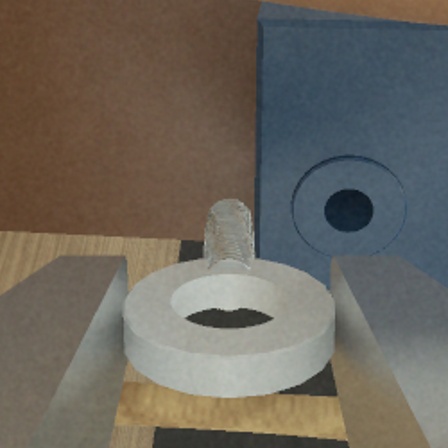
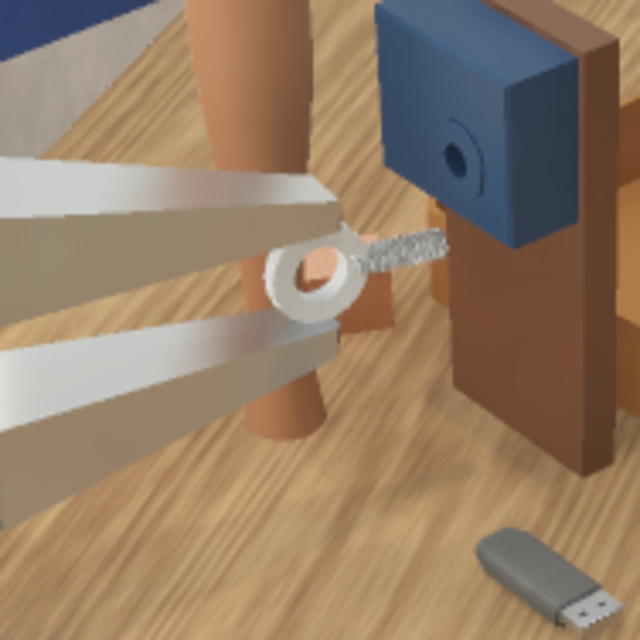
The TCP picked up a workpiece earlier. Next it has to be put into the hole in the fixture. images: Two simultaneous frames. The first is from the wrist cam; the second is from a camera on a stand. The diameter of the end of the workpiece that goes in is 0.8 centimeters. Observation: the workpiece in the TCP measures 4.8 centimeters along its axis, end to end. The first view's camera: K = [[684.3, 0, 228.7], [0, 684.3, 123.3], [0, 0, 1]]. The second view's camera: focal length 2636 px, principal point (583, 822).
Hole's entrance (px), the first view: (348, 210)
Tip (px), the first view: (229, 218)
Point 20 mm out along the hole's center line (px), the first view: (357, 272)
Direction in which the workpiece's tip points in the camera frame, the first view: [0.00, -0.22, 0.98]
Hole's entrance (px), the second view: (455, 161)
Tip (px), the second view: (440, 242)
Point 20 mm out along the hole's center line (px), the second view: (390, 187)
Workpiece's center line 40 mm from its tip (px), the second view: (297, 274)
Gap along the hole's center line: 5.4 mm
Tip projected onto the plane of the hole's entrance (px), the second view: (457, 235)
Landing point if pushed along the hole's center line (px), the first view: (232, 204)

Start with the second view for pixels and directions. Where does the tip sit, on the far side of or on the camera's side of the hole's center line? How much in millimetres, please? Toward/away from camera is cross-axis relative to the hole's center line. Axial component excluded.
Far side, 12.6 mm

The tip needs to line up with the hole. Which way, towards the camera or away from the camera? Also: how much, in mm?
Towards, 12.6 mm

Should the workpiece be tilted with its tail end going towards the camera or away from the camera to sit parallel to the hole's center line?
Towards

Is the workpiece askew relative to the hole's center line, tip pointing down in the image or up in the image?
Down

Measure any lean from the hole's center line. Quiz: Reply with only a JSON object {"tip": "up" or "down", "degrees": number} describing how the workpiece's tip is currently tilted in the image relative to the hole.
{"tip": "down", "degrees": 9}

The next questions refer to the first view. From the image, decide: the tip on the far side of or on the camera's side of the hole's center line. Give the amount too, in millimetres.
Camera's side, 0.4 mm

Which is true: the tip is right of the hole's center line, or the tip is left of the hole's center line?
Left
